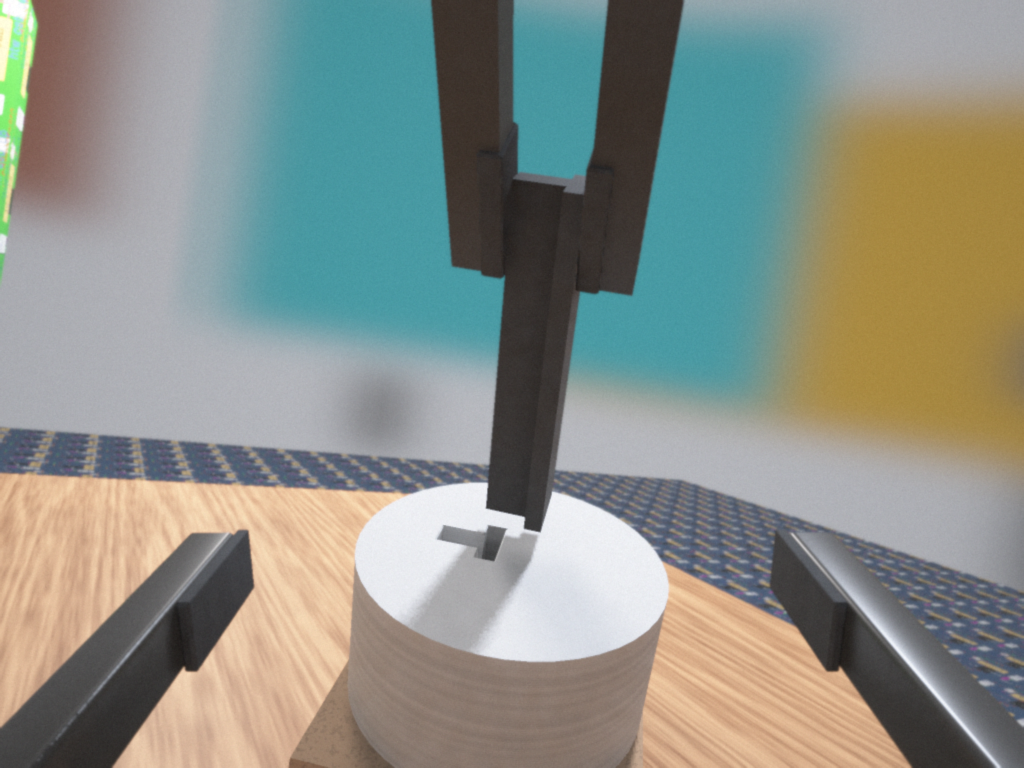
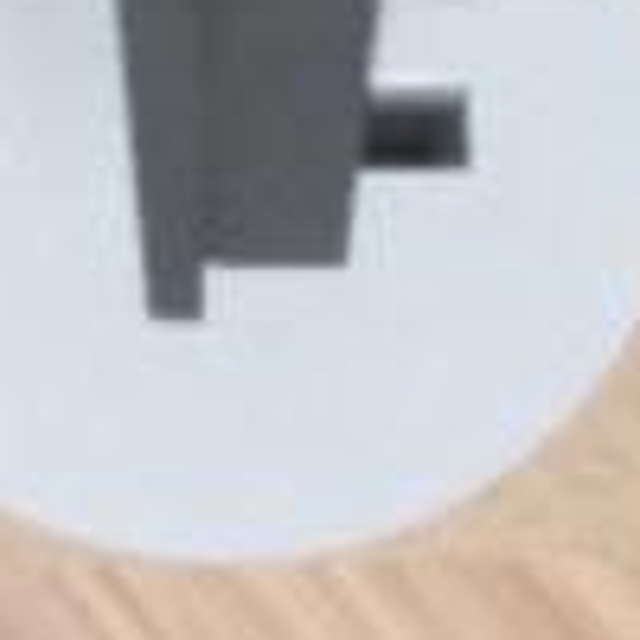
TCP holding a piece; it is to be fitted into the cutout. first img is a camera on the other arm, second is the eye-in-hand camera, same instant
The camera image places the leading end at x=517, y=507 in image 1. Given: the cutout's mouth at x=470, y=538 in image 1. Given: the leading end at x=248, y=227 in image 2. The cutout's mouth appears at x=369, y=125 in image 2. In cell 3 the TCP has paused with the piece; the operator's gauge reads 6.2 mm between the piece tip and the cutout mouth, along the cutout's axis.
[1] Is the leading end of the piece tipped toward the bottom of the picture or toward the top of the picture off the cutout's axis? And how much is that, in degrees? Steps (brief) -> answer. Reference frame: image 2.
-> Leading end at x=248, y=227
30 mm back along its center line: x=250, y=89
If it were straight, that would be at x=252, y=178
The difference has a component of 90.7 px toward the top of the picture
At about 15.24 px/mm, that's 90.7 / 15.24 = 6.0 mm
Its rear end leans asin(6.0 / 30) = 12° that way, so its leading end points toward the bottom of the picture
Answer: down, 12 deg
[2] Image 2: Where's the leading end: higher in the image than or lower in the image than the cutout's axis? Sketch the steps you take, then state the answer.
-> Leading end at x=248, y=227, cutout at x=369, y=125
Gap along the axis ≈ 6.2 mm
Pushed straight in, it lands at x=247, y=235
Its miss has a component of 110.4 px toward the bottom of the picture
Scale that way ≈ 12.89 px/mm
Offset = 110.4 / 12.89 = 8.6 mm
Answer: lower
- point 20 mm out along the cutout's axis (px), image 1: x=478, y=464
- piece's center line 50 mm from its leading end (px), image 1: x=537, y=327
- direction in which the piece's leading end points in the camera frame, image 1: [-0.08, 0.87, 0.49]
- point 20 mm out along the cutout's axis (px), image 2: x=383, y=85
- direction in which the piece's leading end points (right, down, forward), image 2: [0.01, 0.23, 0.97]
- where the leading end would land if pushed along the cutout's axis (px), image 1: x=514, y=529
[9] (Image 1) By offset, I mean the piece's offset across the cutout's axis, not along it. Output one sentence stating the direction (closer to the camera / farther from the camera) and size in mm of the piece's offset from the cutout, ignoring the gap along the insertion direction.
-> The piece is 7.0 mm farther from the camera.
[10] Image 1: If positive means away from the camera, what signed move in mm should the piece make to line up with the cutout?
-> -7.0 mm
